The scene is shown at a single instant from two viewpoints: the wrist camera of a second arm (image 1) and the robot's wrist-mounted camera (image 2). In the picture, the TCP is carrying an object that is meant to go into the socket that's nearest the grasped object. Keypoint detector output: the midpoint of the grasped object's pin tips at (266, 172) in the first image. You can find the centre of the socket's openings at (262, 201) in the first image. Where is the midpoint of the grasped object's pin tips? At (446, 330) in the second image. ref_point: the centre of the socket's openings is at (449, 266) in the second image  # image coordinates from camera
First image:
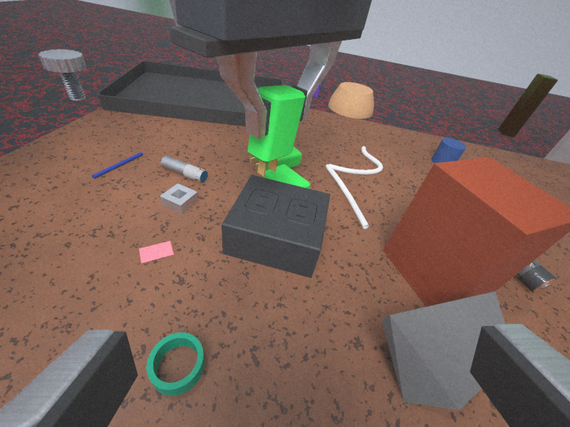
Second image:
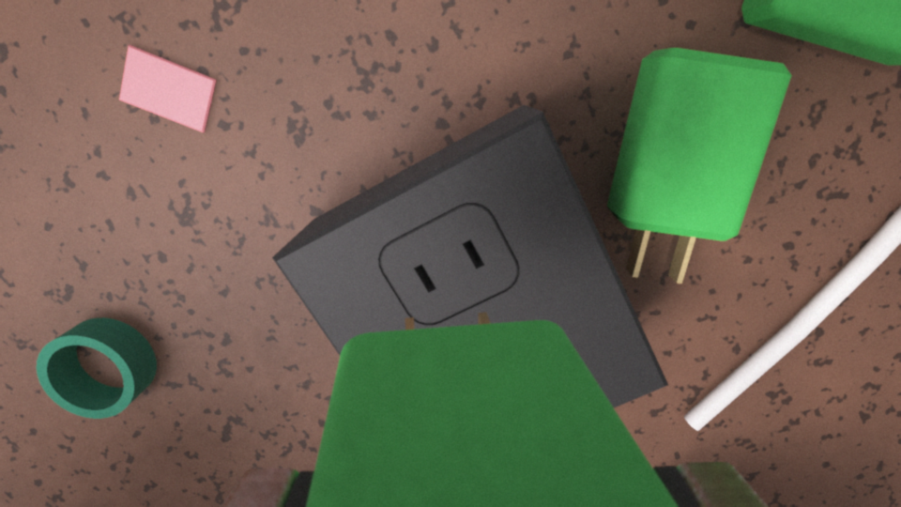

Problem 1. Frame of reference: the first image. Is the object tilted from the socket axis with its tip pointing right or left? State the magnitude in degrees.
4° left
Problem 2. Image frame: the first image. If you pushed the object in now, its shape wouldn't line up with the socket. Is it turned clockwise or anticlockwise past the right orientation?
It's turned clockwise past it.
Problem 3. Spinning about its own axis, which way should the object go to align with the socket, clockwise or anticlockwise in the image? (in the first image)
It should go anticlockwise.
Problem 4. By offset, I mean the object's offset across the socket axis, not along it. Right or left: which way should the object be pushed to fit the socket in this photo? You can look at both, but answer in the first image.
It should be pushed to the left.
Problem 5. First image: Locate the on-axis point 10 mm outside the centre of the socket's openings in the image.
(263, 191)
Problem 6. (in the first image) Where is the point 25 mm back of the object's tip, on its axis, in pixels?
(272, 141)
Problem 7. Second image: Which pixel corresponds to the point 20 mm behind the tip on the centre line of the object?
(458, 397)
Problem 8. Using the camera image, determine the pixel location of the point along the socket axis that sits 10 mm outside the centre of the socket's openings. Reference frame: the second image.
(447, 283)
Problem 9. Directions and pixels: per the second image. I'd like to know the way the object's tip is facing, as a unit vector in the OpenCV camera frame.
[-0.10, -0.33, 0.94]
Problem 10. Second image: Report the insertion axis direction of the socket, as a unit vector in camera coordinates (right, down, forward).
[0.01, -0.33, 0.94]
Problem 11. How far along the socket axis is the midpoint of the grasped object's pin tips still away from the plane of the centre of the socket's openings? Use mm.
29 mm
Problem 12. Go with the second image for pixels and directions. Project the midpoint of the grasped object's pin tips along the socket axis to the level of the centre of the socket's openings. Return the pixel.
(450, 270)
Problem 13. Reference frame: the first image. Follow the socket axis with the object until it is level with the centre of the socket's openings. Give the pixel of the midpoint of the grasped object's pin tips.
(263, 201)
